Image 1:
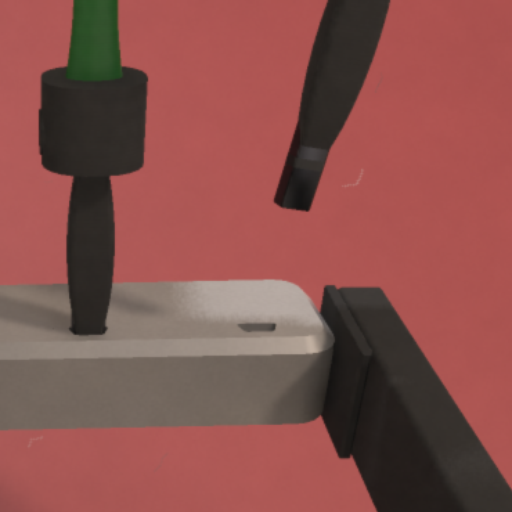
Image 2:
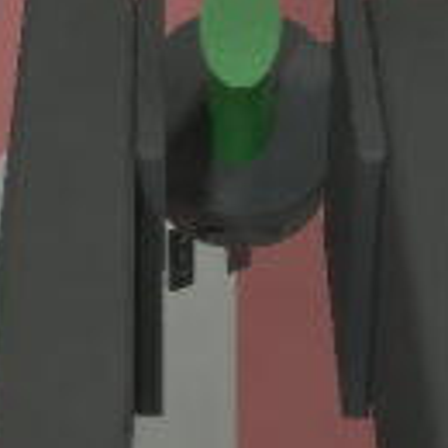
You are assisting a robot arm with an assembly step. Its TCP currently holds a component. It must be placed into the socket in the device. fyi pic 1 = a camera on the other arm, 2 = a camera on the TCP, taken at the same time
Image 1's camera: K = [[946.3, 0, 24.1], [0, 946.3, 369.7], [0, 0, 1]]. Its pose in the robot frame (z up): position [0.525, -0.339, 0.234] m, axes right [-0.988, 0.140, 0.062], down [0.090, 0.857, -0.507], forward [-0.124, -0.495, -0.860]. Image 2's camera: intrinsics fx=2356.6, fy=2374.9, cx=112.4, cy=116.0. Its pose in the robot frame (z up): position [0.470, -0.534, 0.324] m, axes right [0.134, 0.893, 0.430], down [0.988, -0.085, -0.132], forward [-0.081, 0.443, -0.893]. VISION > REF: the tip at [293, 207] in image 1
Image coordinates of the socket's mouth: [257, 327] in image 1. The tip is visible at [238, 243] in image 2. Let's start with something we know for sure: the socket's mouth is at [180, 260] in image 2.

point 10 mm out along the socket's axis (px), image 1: [264, 273]
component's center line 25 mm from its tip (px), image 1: [347, 36]
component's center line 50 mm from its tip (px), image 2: [239, 116]
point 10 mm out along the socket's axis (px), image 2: [177, 259]
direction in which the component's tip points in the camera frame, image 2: [0.05, 0.24, 0.97]
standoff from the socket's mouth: 23.7 mm
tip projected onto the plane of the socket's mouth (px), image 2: [241, 248]
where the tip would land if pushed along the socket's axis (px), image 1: [274, 345]
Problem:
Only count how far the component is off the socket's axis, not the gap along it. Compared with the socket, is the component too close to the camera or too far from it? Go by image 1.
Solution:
Too close
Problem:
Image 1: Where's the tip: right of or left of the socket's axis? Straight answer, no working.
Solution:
right
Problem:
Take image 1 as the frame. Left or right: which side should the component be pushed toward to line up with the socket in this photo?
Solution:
left
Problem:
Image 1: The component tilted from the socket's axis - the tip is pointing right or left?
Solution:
left
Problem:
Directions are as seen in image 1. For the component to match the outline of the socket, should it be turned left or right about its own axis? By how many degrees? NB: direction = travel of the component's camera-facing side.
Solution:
0 deg
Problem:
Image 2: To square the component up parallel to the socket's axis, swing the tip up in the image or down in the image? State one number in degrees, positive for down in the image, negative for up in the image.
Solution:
-10
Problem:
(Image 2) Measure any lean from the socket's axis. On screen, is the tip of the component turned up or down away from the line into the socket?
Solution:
down
